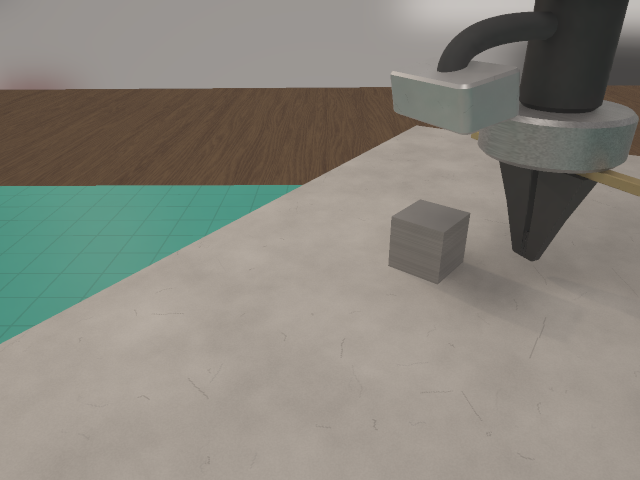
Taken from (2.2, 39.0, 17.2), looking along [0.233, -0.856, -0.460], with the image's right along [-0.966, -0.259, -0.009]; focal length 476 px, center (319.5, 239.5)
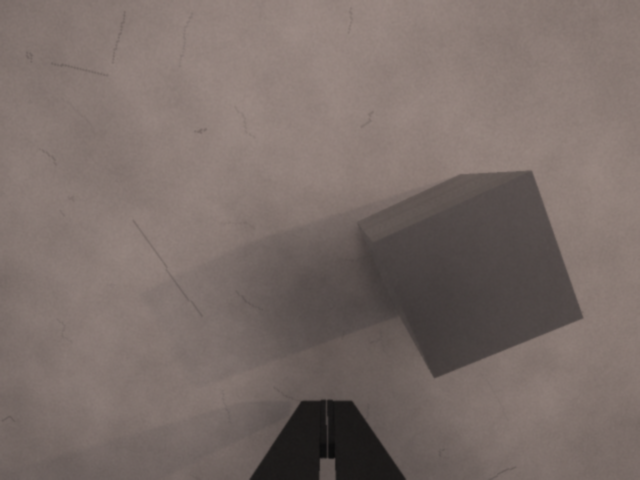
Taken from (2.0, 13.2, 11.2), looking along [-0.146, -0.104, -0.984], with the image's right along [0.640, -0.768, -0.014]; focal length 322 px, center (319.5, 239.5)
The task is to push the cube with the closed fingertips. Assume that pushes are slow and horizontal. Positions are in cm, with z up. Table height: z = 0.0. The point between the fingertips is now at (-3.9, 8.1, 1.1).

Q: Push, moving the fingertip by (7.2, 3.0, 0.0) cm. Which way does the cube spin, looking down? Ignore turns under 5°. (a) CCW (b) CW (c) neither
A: b

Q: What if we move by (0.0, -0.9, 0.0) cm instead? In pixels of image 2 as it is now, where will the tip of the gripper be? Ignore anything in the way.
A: (346, 421)

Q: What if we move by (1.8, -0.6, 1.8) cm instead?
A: (383, 421)

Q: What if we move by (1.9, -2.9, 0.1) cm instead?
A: (426, 419)
